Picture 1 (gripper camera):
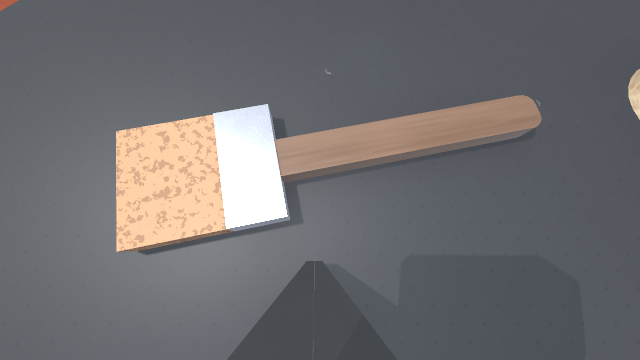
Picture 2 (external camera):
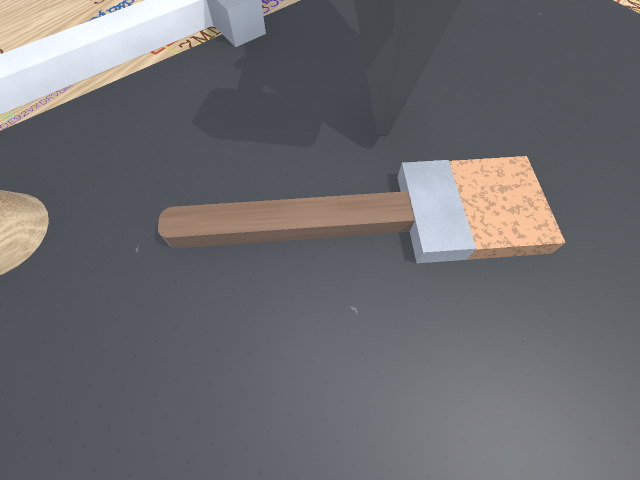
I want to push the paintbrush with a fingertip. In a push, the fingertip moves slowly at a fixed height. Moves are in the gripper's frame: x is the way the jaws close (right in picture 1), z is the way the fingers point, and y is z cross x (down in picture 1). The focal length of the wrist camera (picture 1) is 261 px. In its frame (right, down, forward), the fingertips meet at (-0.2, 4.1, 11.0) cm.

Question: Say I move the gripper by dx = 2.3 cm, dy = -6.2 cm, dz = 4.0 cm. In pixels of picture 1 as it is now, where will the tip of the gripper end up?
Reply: (363, 118)

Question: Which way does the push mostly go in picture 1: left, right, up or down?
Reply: up

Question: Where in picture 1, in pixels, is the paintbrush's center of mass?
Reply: (287, 160)

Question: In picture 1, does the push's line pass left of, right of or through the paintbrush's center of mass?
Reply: Right of it

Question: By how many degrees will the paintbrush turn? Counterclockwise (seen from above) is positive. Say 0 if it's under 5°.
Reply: 17

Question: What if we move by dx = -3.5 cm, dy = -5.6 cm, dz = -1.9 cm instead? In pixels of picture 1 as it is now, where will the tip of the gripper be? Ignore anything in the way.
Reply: (190, 155)
